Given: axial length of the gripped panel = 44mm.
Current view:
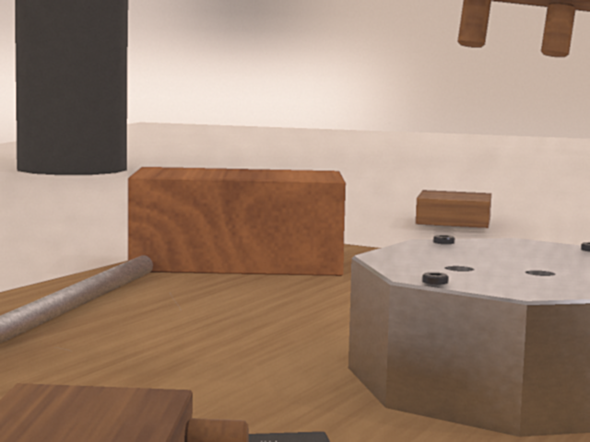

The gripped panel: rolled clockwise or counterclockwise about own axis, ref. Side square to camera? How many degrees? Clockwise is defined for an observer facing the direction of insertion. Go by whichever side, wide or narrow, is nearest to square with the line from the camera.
1.0° counterclockwise

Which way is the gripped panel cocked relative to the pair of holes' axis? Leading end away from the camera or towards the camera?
Towards

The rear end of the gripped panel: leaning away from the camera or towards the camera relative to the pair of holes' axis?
Away

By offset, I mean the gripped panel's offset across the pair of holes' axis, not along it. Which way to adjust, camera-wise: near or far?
Far.

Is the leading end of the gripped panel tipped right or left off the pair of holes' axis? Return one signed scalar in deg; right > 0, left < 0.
-5.2

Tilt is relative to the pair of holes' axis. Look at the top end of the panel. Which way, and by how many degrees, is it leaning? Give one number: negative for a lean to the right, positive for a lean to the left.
-5.2°

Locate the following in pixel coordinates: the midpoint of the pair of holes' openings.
(499, 270)

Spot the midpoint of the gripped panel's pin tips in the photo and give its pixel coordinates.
(512, 50)

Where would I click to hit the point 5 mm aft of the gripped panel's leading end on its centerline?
(515, 27)

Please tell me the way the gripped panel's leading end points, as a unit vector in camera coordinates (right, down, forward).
[-0.14, 0.99, 0.04]

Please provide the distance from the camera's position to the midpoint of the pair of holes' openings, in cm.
23.8 cm

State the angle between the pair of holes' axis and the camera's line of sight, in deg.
79.1

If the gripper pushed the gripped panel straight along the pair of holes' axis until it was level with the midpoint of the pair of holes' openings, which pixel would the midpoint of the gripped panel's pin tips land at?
(500, 273)

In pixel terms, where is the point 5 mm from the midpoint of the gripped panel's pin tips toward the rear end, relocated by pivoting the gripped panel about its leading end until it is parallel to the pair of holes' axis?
(513, 26)
